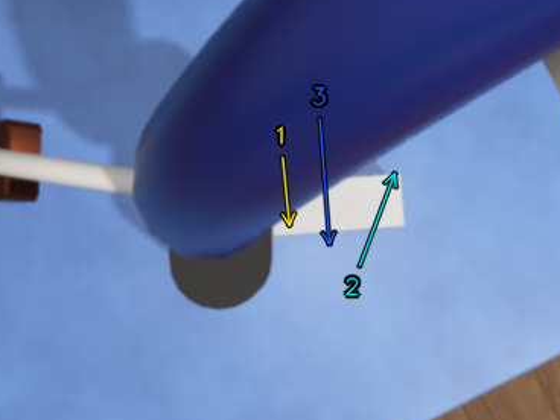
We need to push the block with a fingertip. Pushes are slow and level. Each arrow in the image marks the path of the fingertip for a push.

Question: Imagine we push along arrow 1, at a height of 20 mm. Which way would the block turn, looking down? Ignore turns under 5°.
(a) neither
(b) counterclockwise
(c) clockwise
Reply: b

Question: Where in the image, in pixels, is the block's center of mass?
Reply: (333, 206)

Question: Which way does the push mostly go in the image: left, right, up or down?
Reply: down

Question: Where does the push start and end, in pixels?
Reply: From (282, 157) to (289, 225)
